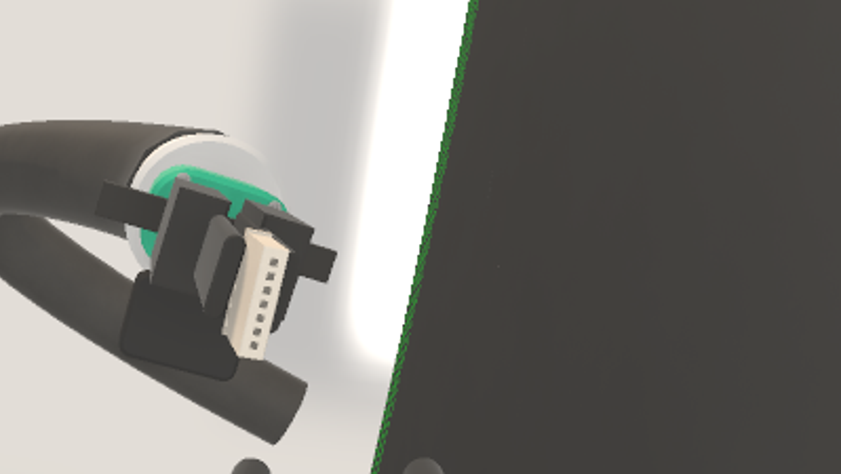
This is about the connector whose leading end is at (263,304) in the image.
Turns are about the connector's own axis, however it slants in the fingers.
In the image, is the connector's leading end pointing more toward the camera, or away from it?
toward

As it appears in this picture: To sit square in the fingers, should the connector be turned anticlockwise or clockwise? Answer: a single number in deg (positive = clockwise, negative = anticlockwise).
5

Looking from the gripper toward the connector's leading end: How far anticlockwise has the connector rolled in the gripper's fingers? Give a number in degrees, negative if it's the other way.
-5
